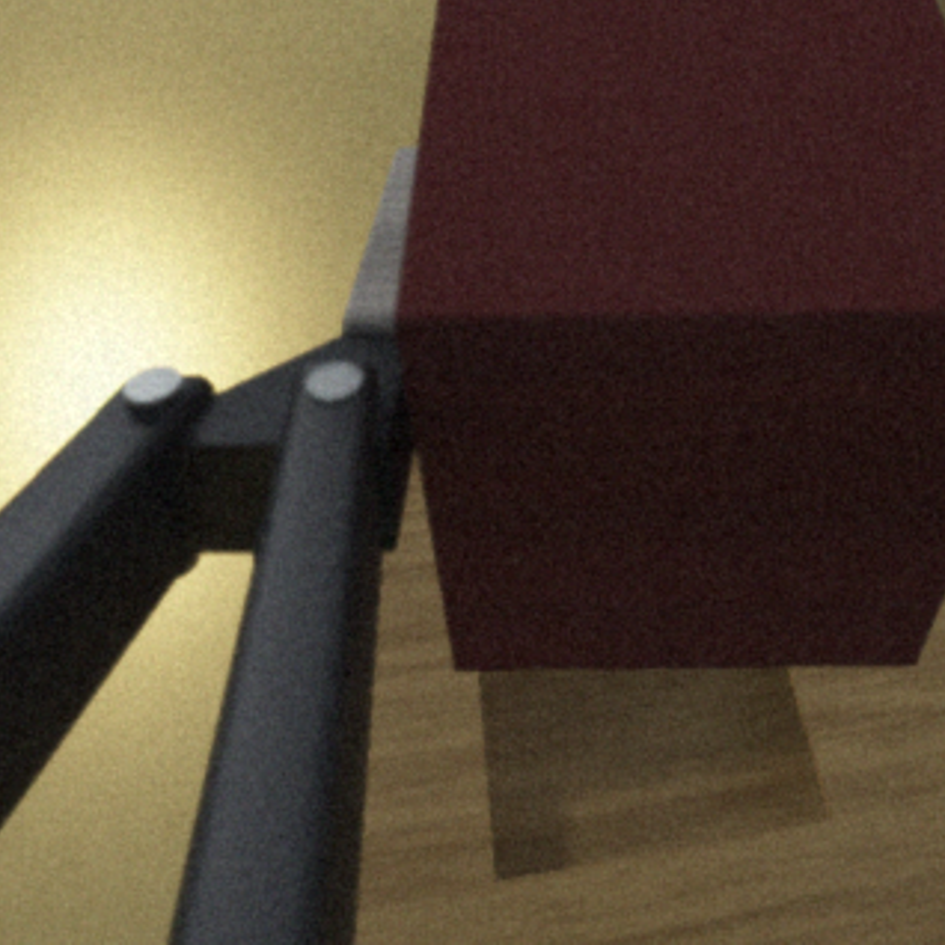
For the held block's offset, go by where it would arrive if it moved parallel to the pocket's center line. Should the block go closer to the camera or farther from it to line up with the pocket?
Farther

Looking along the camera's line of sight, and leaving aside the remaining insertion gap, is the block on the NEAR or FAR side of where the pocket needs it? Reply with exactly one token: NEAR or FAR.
NEAR

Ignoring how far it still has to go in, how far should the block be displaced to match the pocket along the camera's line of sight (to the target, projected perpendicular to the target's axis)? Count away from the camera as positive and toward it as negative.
+12 mm

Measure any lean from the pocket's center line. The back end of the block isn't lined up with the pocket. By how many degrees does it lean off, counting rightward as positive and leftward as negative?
-4°

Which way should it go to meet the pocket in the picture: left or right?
Right

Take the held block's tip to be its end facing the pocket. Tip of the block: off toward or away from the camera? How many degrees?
Away, 4°

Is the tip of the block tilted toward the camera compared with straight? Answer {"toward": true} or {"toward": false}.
{"toward": false}

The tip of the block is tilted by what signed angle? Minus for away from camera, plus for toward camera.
-4°

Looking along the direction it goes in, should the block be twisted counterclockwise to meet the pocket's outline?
Yes.

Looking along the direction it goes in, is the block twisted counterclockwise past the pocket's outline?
No.

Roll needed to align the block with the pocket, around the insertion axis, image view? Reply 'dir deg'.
ccw 9
